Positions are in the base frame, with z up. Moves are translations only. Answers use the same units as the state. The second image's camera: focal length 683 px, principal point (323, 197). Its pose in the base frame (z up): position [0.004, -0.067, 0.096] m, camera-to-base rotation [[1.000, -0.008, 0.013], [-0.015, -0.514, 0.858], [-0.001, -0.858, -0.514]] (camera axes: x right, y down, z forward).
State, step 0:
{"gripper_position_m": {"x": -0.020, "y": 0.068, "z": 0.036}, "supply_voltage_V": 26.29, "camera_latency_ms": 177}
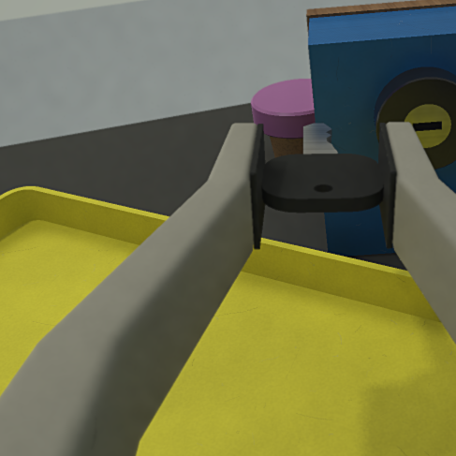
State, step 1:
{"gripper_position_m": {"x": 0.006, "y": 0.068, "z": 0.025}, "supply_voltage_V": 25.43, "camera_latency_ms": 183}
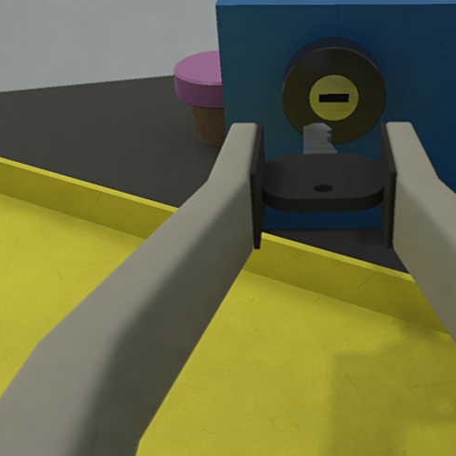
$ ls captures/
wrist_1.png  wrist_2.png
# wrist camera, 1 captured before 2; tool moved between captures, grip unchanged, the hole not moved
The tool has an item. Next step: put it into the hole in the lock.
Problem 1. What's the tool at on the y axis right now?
0.068
